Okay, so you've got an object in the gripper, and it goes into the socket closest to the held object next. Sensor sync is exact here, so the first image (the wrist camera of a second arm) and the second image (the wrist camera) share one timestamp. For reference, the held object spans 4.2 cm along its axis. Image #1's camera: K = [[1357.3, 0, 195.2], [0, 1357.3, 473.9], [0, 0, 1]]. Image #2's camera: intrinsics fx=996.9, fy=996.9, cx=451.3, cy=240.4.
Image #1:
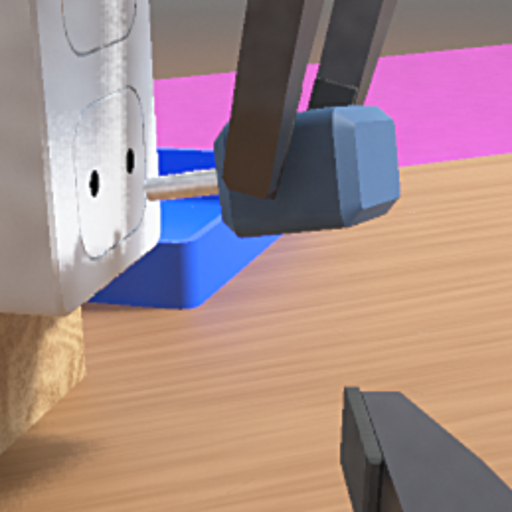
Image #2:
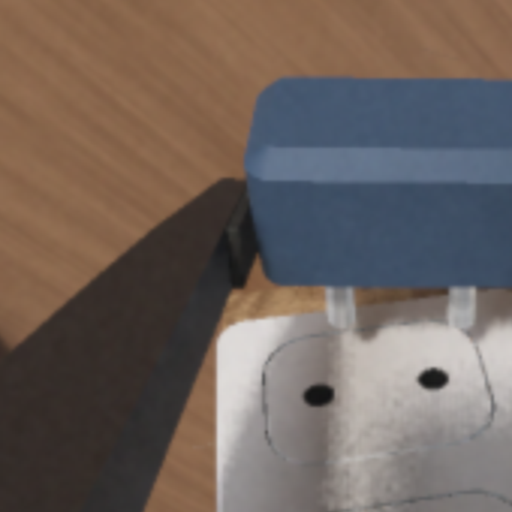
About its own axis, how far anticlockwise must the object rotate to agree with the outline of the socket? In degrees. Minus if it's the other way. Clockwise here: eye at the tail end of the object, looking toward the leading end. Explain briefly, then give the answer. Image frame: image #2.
Across its leading end, its midline runs from (328, 319) to (474, 320)
Matched to the socket, that would run from (328, 329) to (473, 310)
So it's rolled about 10° clockwise
Answer: 10

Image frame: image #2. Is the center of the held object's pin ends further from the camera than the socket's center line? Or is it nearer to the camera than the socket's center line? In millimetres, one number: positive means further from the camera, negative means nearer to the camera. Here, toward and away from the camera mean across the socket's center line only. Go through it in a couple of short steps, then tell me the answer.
Image #2: leading end at (401, 320), socket at (376, 387)
Image #1: leading end at (165, 187), socket at (112, 172)
Let g be the gap along the axis, d the offset away from image #2's camera, and s the offset to the right in image #2
s ≈ 4.7 mm
In image #2 it looks 10.2 mm out along the axis: 0.7 g + 0.71 d - 0.01 s = 10.2
In image #1 it looks 2.4 mm across the axis (down is positive): 0.99 d + 0.15 s = 2.4
Solving: g = 12.9 mm, d = 1.7 mm
Answer: 1.7

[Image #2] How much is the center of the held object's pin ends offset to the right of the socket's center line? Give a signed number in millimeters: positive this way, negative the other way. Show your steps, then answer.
Leading end at (401, 320), socket at (376, 387)
Gap along the axis ≈ 12.8 mm
Pushed straight in, it lands at (404, 377)
Its miss has a component of 28.7 px to the right
Scale that way ≈ 6.04 px/mm
Offset = 28.7 / 6.04 = 4.8 mm
Answer: 4.8

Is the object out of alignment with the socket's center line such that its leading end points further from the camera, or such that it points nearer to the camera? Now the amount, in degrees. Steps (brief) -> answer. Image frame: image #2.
If it were straight, the object would be seen about 48° from end-on
It's seen about 40° from end-on
Its tail end leans 48 - 40 = 8° nearer to the camera, so its leading end points further from the camera
Answer: further, 8 degrees

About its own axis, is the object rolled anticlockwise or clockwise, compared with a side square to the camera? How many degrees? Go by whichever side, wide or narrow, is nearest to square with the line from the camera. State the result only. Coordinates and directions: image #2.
clockwise, 3 degrees

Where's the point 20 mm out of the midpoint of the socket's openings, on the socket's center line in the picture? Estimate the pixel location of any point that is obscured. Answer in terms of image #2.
(369, 294)

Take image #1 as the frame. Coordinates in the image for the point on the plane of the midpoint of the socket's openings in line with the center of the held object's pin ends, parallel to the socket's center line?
(104, 184)
